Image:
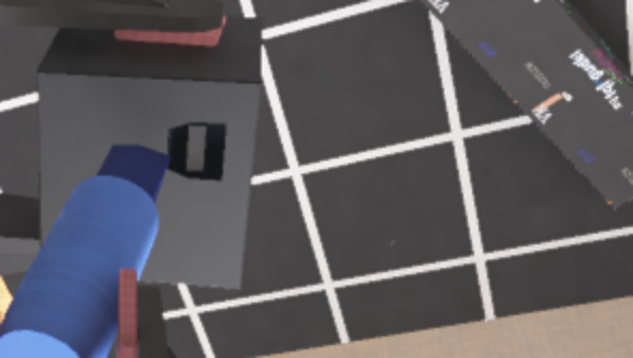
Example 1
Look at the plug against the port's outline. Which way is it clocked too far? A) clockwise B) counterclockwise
A
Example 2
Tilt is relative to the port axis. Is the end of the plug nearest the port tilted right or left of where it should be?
right
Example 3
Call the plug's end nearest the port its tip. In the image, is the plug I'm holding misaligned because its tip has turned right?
Yes
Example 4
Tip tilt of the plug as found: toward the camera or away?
As found, the tip is tilted 4° toward the camera.
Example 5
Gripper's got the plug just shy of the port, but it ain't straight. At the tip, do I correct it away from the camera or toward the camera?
Away
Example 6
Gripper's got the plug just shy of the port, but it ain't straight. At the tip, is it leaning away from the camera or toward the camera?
Toward
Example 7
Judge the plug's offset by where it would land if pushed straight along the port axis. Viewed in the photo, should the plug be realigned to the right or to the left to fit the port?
Right
